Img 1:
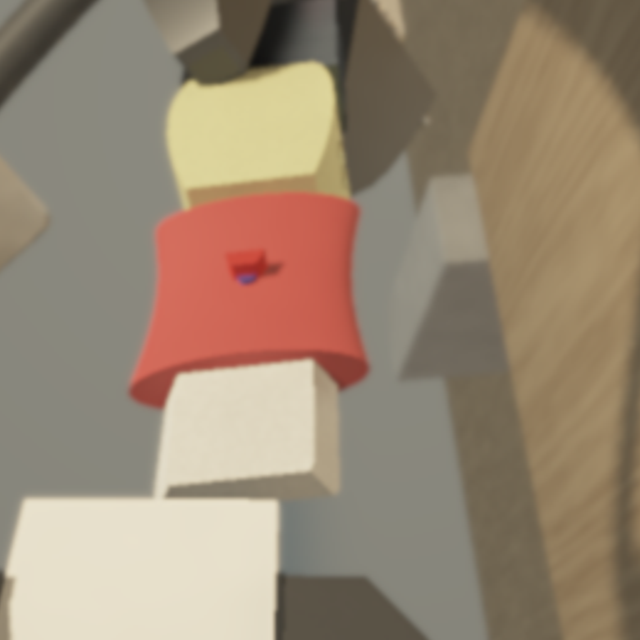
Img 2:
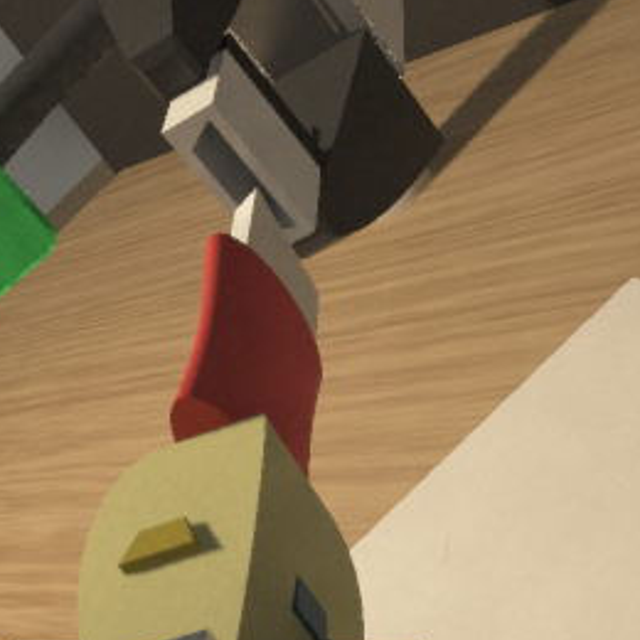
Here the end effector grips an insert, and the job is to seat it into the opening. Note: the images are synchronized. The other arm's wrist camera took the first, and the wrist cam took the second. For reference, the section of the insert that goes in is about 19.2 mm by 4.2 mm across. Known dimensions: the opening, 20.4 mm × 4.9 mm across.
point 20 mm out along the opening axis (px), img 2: (224, 269)
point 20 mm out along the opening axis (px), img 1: (173, 381)

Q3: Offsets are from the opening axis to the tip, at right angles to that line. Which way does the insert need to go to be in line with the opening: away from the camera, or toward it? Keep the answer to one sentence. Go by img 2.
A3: It needs to go toward the camera.

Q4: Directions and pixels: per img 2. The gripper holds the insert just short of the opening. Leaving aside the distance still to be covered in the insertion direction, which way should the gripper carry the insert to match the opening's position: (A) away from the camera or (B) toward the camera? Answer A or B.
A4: B
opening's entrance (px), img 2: (240, 183)
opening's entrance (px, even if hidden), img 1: (153, 529)
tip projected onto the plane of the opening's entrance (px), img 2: (277, 224)
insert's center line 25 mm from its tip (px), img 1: (252, 323)
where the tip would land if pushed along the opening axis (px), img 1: (239, 532)

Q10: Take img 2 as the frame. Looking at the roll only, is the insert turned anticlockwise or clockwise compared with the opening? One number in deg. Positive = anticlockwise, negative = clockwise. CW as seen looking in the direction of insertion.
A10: -9

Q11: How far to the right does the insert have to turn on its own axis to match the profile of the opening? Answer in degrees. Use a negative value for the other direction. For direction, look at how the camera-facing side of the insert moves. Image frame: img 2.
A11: -9
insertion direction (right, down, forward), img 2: [0.00, -0.54, 0.84]
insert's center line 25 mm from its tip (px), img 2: (259, 365)
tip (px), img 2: (275, 245)
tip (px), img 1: (242, 491)
